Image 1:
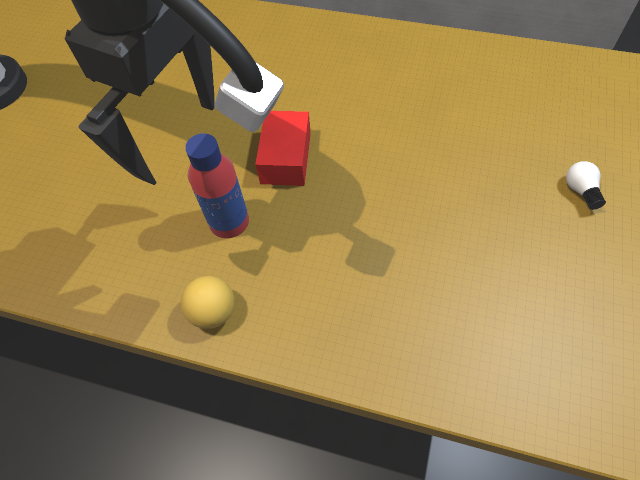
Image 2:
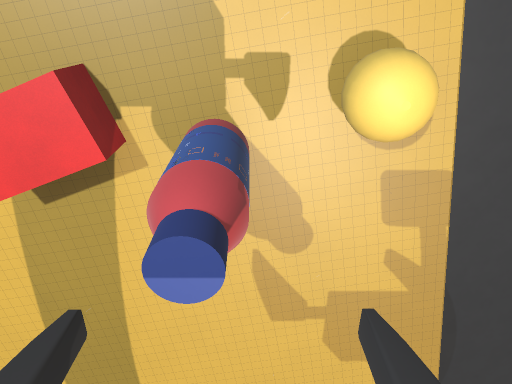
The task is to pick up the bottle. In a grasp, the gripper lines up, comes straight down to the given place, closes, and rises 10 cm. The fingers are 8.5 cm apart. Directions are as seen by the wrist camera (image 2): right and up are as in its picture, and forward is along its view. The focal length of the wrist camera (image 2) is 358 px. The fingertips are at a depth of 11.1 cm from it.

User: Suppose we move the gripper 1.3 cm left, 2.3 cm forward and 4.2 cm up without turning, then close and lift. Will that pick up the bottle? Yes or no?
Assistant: No

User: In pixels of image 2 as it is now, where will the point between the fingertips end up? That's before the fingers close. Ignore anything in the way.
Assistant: (193, 186)

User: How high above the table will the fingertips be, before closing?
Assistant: 9.8 cm

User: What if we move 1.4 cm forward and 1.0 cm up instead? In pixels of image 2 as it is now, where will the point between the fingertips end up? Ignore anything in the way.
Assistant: (226, 276)
